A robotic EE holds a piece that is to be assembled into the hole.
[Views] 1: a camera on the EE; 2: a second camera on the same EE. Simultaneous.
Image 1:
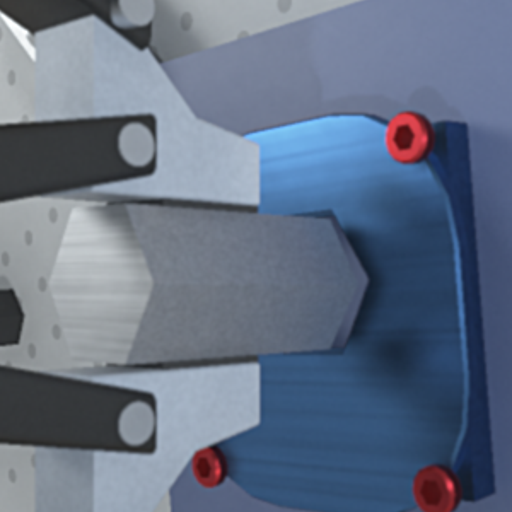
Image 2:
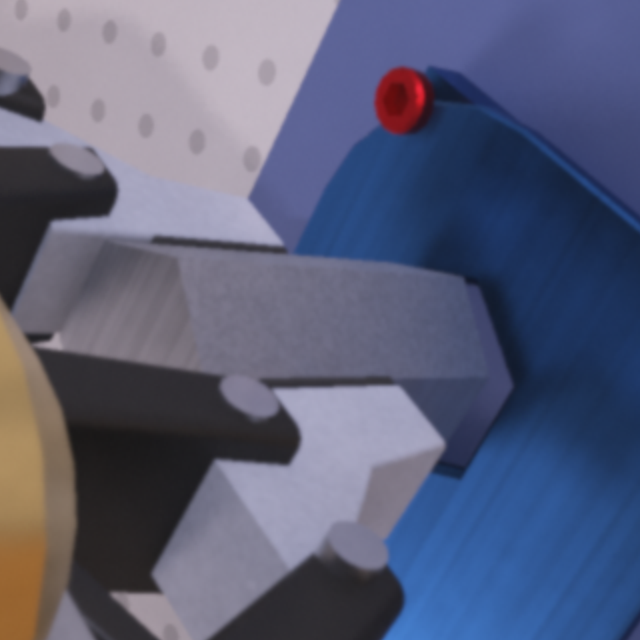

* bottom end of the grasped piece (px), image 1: (303, 284)
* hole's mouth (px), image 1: (307, 284)
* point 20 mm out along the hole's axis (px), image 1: (197, 293)
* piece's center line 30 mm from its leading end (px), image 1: (120, 284)
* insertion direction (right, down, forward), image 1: [0.63, -0.06, 0.77]
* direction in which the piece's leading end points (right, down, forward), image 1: [0.63, 0.00, 0.77]
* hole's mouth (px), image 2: (424, 371)
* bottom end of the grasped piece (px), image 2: (414, 357)
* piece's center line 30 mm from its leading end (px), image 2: (159, 356)
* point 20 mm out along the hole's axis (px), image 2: (278, 381)
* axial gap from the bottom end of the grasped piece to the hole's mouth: 2.8 mm
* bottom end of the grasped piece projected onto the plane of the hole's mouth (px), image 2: (432, 356)
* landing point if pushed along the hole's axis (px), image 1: (316, 282)
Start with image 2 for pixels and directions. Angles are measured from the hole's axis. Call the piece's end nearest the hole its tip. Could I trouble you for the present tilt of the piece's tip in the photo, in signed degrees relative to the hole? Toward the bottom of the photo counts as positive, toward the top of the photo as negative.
+2.3°
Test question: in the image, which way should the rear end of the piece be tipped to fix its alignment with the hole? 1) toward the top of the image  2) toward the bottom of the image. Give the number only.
2
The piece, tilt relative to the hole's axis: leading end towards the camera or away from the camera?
towards
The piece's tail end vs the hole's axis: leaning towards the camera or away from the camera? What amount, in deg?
away, 2.6°
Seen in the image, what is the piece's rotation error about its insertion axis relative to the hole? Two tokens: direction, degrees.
clockwise 2.9
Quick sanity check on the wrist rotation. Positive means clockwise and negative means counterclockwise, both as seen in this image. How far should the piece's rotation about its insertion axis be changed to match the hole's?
-2.9°
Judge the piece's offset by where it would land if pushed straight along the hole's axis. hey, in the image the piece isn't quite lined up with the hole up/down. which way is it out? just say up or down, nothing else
up
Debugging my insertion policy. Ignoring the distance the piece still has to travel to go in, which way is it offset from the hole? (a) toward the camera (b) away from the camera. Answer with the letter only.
a
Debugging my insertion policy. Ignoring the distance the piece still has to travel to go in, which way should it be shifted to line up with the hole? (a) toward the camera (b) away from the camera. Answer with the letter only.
b
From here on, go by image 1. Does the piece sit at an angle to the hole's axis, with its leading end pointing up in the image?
no
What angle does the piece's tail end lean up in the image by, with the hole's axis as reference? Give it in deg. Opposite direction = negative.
3.5
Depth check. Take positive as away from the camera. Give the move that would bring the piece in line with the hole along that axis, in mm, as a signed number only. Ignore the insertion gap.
+1.9
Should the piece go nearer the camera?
No
